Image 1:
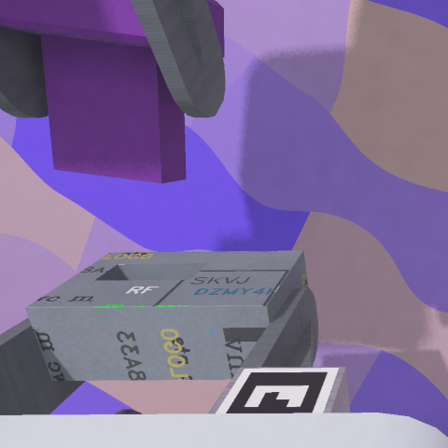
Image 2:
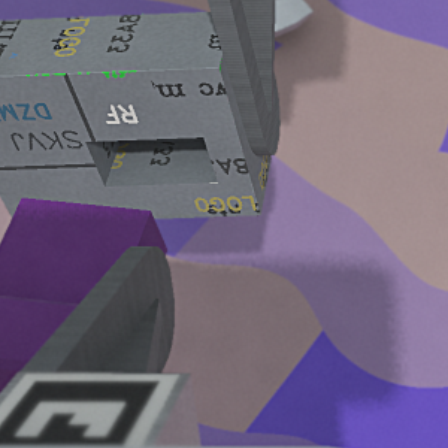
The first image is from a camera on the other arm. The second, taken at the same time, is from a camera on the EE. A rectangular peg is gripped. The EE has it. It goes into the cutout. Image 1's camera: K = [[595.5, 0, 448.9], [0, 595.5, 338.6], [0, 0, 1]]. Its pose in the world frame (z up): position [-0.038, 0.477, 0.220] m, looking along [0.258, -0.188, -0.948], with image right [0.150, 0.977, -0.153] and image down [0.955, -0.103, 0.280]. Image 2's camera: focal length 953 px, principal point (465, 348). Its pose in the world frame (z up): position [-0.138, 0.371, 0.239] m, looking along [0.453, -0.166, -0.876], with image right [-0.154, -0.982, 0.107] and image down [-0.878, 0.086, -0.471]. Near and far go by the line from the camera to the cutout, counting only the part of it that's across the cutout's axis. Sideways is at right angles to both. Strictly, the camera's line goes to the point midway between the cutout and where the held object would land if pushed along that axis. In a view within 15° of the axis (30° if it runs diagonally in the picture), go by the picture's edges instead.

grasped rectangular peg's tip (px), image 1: (122, 174)
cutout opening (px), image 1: (152, 271)
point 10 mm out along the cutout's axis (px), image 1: (141, 225)
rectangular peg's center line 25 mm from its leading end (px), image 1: (113, 26)
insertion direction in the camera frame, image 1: [0.01, 0.89, 0.46]
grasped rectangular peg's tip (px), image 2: (96, 224)
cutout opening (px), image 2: (152, 162)
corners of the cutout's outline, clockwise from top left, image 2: (85, 141), (203, 137), (217, 182), (104, 186)
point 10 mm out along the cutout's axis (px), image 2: (140, 202)
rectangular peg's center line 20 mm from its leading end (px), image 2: (50, 335)
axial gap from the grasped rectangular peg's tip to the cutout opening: 22 mm
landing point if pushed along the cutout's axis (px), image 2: (127, 133)
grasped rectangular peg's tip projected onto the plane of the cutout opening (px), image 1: (150, 282)
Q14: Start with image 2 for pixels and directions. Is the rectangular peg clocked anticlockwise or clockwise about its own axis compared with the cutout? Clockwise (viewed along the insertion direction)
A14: clockwise
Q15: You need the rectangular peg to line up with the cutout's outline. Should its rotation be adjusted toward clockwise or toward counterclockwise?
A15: It should be adjusted toward counterclockwise.
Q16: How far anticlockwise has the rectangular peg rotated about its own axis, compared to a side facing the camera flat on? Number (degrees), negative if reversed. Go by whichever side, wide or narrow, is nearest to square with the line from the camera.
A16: 30.1
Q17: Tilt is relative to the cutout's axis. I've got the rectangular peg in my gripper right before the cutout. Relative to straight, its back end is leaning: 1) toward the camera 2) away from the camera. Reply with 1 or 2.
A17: 2
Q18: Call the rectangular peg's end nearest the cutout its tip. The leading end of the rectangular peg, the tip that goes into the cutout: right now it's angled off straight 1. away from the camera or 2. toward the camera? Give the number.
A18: 2
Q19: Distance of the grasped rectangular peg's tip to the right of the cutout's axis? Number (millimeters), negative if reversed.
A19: -5
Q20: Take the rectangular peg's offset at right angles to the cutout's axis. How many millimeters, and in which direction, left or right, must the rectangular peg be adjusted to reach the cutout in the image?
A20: 5 mm, right
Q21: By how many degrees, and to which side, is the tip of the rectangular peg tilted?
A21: 2.9° to the right
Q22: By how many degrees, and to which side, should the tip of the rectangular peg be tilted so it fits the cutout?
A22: 2.9° to the left
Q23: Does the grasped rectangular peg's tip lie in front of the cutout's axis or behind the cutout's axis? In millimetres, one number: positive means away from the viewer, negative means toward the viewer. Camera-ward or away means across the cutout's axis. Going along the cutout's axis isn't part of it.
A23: -4
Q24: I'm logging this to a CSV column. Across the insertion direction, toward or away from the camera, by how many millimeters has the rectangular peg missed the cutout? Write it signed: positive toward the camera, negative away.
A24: 4
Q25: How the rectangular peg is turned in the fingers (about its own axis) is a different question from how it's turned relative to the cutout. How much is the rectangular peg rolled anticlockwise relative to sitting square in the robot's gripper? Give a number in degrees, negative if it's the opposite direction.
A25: 0.5
